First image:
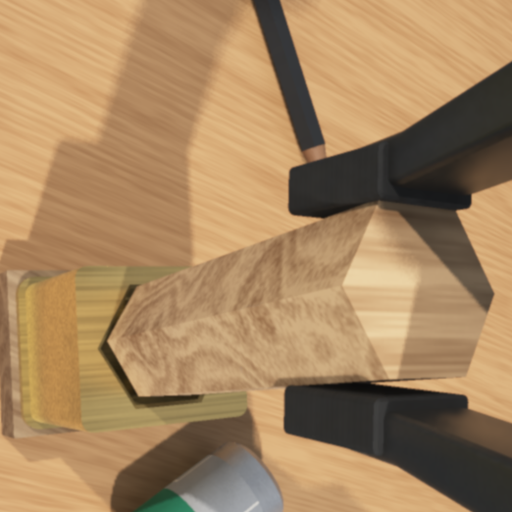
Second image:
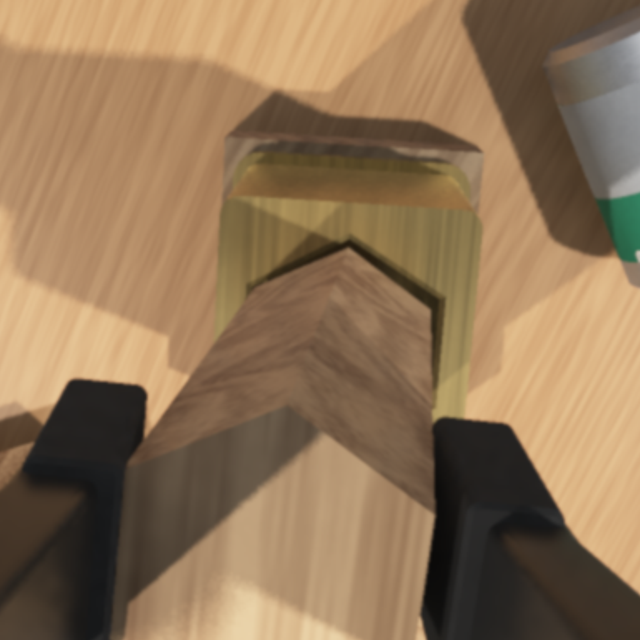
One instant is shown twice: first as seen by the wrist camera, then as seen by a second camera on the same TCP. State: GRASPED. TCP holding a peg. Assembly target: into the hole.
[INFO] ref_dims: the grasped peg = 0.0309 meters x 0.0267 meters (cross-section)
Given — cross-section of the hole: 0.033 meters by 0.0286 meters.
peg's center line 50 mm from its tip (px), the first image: (272, 320)
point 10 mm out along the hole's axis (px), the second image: (341, 362)
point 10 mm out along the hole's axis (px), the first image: (182, 343)
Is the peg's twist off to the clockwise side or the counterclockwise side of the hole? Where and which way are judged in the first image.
clockwise
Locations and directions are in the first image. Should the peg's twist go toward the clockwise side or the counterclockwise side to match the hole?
counterclockwise
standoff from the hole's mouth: 1.0 mm
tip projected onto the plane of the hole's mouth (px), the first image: (165, 341)
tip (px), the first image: (167, 341)
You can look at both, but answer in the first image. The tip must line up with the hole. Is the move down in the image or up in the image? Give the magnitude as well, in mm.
down, 0.9 mm
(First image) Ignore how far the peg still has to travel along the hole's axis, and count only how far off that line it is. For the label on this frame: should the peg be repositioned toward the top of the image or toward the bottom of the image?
Bottom
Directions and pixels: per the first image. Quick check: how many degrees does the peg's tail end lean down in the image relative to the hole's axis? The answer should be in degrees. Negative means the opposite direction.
-3.0
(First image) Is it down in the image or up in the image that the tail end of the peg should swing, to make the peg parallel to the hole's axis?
down
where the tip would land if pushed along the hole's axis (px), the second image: (336, 346)
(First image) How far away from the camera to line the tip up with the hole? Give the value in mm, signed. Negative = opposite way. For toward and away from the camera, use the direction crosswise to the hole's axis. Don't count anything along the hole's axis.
0.0
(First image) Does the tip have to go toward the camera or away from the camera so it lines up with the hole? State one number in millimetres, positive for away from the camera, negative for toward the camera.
0.0
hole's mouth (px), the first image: (166, 344)
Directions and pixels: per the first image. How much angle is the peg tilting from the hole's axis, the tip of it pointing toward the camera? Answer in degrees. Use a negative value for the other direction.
1.3
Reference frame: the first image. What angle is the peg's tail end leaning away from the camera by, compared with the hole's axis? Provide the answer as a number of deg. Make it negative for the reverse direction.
1.3
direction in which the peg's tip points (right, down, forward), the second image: [0.11, -0.23, 0.97]
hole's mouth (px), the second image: (341, 346)
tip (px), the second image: (336, 347)
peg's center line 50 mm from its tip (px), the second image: (308, 437)
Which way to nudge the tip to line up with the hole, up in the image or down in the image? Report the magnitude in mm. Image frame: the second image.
0.0 mm
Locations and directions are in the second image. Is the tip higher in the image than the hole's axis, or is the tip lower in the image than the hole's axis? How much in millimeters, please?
0.0 mm
